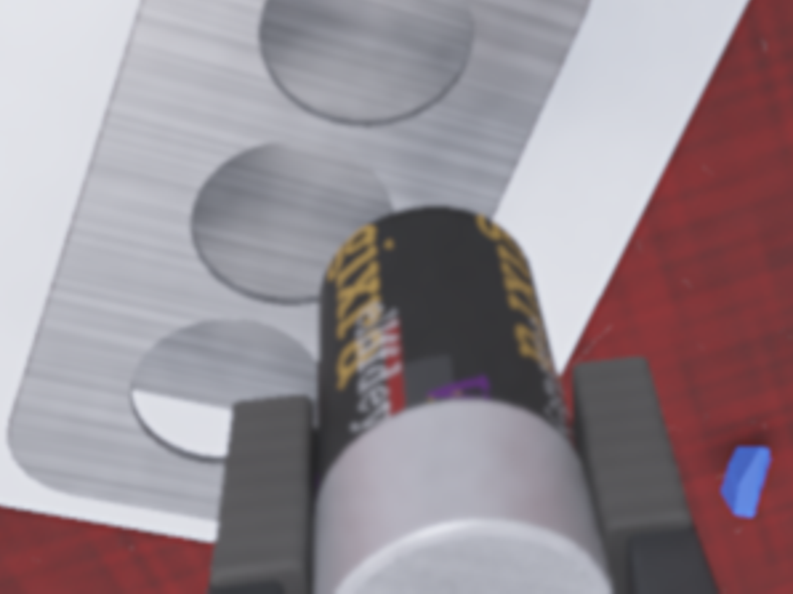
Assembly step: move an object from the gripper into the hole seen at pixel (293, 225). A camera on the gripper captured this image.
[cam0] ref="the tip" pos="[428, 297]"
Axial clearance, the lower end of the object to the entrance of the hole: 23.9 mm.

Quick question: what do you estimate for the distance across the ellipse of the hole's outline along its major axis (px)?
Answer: 204 px
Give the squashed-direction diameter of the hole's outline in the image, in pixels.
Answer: 164 px
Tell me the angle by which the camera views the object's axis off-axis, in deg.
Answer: 35 degrees
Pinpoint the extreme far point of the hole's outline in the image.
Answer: [294, 305]
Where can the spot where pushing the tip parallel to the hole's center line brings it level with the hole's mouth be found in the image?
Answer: [420, 183]
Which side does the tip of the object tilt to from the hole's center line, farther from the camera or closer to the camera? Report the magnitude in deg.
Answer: farther, 4 degrees
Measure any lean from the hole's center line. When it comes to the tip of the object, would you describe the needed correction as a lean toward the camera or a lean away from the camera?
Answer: Toward
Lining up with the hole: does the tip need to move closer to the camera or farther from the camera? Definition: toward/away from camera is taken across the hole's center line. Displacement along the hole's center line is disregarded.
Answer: farther
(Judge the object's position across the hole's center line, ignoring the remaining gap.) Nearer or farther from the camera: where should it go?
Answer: farther
